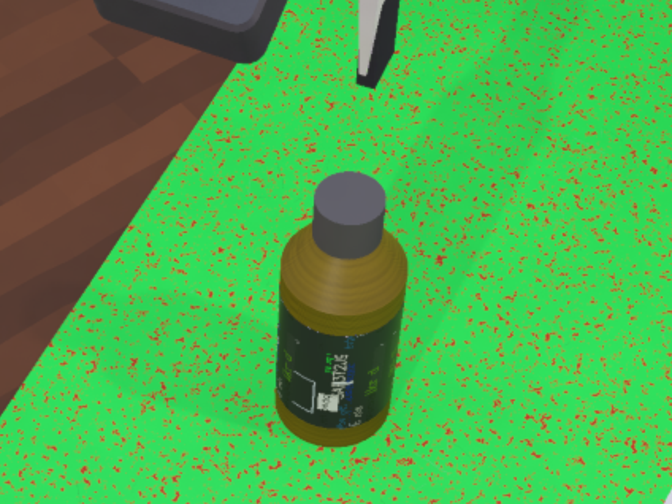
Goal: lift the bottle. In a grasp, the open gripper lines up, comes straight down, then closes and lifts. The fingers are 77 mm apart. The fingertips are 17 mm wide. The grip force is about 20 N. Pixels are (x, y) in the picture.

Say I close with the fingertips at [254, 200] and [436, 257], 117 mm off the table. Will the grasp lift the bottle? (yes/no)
yes
